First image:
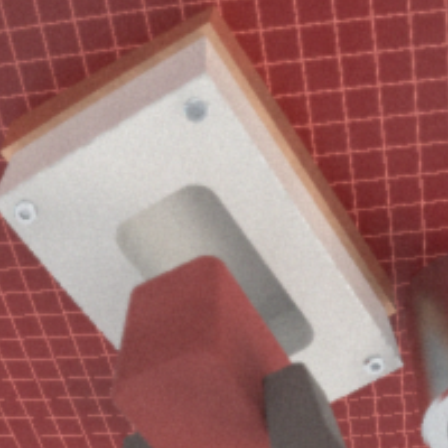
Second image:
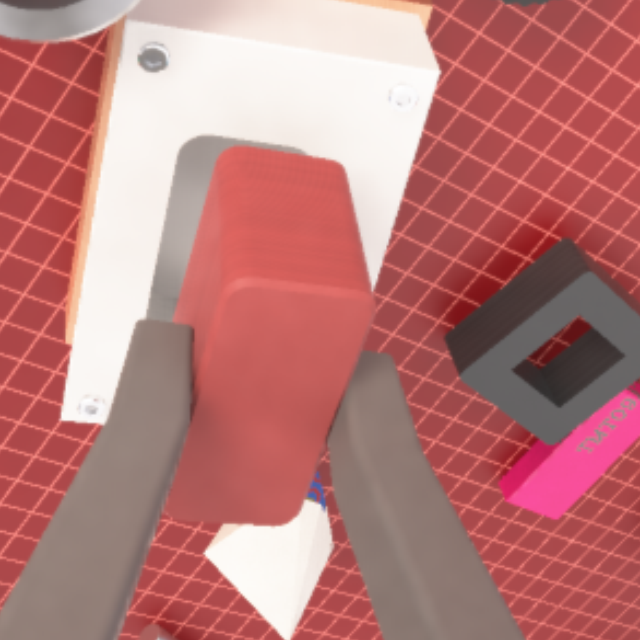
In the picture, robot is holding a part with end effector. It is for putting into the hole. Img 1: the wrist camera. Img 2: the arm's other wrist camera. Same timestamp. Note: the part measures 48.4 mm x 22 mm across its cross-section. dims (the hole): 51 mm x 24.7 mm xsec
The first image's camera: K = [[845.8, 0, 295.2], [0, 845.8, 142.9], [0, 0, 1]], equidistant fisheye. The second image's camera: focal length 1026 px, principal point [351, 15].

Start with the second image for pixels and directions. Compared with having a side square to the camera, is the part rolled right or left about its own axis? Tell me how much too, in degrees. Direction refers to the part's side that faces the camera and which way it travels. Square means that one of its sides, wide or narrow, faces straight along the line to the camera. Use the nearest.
17° right
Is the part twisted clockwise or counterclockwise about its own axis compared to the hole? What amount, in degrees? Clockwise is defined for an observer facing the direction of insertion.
2° clockwise
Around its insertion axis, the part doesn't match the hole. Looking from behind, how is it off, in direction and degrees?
Clockwise by 2°
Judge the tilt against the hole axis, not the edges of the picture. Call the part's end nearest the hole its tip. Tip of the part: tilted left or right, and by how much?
Left by 2°
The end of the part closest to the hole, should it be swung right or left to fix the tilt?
It should be swung right.
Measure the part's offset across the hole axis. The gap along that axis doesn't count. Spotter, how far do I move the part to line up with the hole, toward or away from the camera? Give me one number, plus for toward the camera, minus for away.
-7.3 mm
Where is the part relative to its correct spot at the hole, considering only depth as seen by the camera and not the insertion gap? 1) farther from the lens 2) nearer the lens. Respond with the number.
2
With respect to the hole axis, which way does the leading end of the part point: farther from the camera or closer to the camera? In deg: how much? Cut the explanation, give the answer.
2° closer
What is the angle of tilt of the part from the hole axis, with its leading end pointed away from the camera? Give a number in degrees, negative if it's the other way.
-2
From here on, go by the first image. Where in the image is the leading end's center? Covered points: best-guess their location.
[227, 351]
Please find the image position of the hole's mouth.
[218, 289]
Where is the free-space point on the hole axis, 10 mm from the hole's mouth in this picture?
[219, 316]
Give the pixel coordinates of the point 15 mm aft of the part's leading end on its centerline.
[226, 396]
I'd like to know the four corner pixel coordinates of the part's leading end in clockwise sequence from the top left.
[128, 290], [213, 251], [317, 403], [239, 434]
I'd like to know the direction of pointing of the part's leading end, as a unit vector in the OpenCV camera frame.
[-0.05, -0.41, 0.91]
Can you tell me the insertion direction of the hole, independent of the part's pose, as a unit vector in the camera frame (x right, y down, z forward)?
[-0.10, -0.42, 0.90]
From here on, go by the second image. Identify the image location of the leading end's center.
[252, 264]
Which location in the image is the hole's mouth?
[225, 257]
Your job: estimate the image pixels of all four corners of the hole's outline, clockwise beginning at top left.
[181, 130], [321, 150], [264, 369], [137, 356]
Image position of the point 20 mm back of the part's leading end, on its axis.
[259, 351]
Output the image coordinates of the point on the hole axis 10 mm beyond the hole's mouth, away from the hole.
[225, 294]
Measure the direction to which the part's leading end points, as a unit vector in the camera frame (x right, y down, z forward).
[-0.14, -0.46, 0.88]
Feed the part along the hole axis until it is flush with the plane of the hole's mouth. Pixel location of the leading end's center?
[251, 224]
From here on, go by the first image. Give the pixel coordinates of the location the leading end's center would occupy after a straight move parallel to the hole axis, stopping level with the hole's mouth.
[225, 320]
